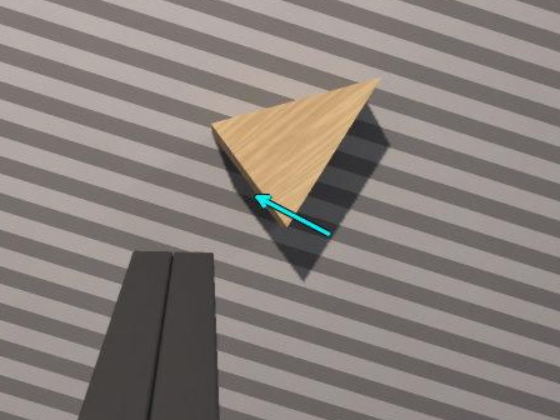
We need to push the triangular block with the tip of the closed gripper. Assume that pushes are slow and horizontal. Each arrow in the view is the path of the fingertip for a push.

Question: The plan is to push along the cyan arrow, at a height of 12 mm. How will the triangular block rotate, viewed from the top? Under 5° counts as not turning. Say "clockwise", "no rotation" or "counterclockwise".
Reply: clockwise
